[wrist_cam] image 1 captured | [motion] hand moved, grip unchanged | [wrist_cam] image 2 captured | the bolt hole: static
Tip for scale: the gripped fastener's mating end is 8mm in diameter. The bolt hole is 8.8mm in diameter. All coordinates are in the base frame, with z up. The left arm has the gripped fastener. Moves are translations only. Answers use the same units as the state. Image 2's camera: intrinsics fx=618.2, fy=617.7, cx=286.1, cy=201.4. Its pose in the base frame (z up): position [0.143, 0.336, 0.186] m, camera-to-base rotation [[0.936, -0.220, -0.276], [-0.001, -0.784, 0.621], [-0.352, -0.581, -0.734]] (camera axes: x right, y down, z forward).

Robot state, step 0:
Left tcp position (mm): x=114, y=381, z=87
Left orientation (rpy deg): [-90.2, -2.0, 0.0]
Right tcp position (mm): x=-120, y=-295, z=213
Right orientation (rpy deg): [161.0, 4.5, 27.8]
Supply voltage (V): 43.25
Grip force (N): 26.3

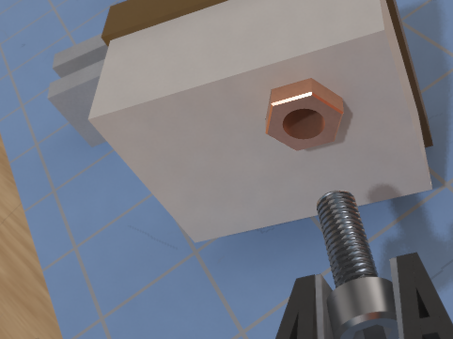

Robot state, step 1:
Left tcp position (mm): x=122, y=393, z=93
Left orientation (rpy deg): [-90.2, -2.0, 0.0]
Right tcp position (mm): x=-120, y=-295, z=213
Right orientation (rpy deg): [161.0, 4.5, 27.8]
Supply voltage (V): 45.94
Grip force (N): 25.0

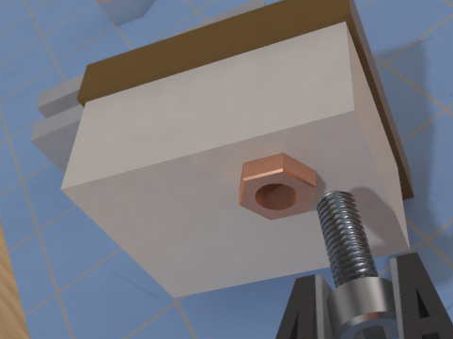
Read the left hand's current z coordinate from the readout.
93 mm
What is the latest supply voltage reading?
45.94 V
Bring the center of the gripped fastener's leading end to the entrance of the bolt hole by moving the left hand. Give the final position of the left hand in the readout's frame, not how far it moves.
x=110, y=398, z=93
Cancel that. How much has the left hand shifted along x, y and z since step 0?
x=8, y=12, z=6
